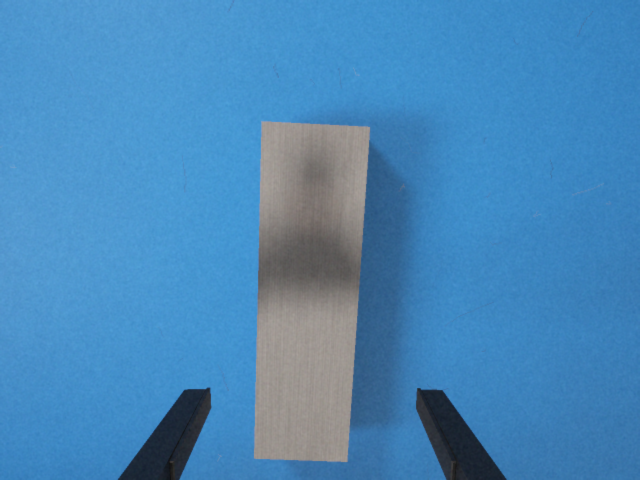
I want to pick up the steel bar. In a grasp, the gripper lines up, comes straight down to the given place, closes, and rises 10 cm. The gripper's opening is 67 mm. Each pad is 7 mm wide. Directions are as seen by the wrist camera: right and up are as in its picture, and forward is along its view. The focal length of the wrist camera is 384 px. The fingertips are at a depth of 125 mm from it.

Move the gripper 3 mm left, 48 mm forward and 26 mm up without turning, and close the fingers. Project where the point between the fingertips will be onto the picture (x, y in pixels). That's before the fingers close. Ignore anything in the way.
(308, 296)

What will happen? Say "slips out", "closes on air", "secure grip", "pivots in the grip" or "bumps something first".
secure grip

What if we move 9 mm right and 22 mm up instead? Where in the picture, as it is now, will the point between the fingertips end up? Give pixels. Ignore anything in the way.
(342, 331)

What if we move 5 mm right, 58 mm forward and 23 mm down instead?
(325, 395)
